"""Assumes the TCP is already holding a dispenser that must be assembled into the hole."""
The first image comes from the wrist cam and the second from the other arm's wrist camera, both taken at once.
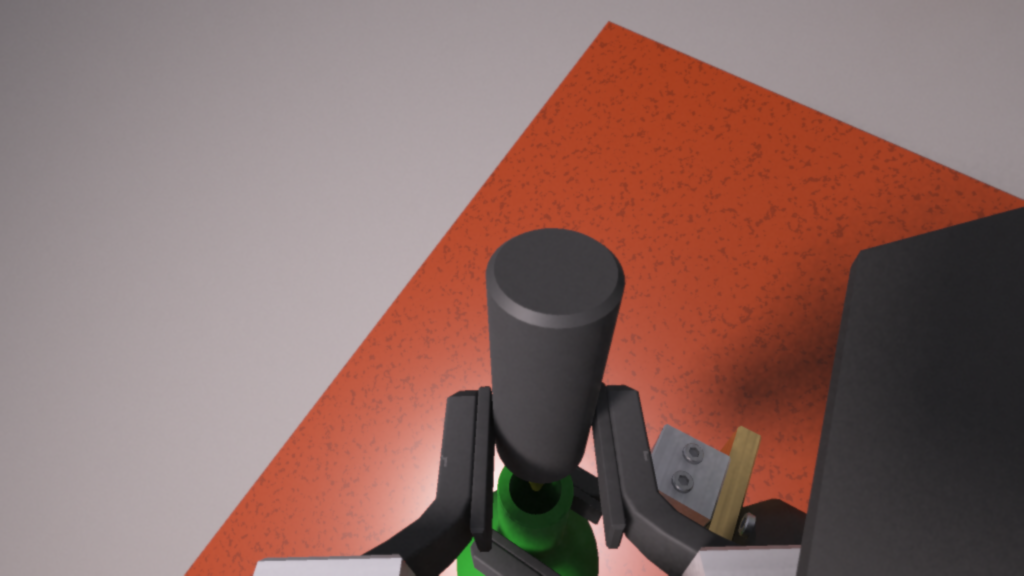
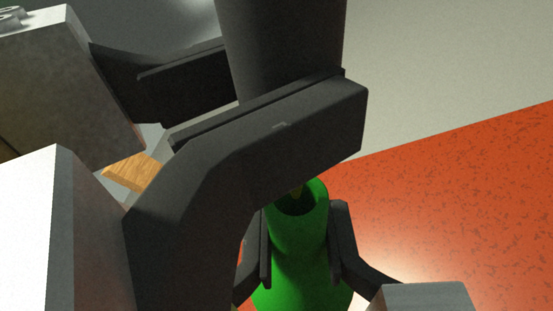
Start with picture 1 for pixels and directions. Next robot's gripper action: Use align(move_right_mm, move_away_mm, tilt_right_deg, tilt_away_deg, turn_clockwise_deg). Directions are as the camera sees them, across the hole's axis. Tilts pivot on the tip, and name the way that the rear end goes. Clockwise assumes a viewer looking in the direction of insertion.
align(-0.2, -0.1, 0, 0, 0)
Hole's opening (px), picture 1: (535, 486)
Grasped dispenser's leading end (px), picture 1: (536, 486)
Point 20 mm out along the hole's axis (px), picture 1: (539, 444)
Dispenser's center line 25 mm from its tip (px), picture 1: (541, 431)
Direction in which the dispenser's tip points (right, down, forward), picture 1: [-0.01, 0.69, 0.72]
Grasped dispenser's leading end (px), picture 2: (295, 195)
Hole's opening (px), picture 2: (295, 195)
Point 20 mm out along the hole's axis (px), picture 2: (291, 136)
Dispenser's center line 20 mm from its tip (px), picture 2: (291, 135)
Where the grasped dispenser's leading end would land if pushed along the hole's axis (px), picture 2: (295, 196)
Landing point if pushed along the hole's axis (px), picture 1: (536, 486)
